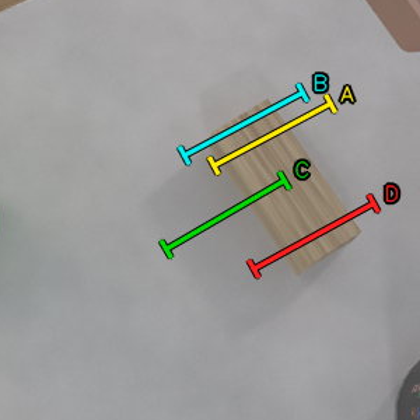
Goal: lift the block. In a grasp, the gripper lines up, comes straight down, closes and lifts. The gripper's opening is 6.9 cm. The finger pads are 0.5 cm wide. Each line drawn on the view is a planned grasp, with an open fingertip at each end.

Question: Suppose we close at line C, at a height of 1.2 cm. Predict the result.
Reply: A finger hits the block on the way in.
